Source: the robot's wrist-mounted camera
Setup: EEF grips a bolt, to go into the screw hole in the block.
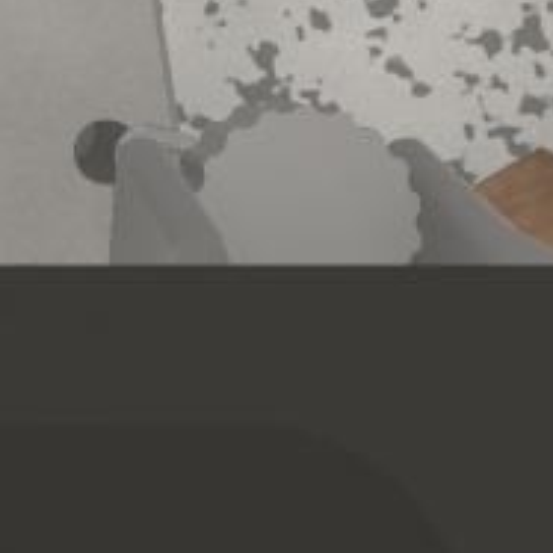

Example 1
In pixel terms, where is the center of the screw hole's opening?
(106, 152)
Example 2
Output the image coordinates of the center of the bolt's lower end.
(148, 156)
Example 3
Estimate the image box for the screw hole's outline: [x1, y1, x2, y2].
[73, 119, 139, 185]
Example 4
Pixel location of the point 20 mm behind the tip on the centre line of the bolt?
(206, 180)
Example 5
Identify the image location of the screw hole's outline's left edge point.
(73, 152)
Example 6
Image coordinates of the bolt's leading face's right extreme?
(181, 156)
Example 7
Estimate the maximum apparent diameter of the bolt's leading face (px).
68
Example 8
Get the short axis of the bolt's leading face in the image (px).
66
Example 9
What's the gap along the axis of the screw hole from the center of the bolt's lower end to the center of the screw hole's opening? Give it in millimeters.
Can't tell exactly when looking along the axis: roughly 4 to 23 mm. A look from the side would settle it.
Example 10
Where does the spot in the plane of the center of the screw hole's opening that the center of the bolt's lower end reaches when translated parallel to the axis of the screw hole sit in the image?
(115, 142)
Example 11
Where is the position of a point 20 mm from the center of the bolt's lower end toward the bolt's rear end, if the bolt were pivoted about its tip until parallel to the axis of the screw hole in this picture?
(197, 179)
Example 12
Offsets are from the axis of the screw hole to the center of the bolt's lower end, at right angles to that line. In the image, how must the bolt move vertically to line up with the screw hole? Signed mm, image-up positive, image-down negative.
-1.3 mm
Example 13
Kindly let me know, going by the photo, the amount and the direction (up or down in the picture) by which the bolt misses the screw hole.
Up, 1.3 mm
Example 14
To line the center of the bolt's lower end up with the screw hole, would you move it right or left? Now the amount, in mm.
1.1 mm left
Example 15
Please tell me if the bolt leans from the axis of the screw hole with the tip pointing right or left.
Left
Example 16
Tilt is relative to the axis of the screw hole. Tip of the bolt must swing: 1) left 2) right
2
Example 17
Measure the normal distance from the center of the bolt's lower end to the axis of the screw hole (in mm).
1.7
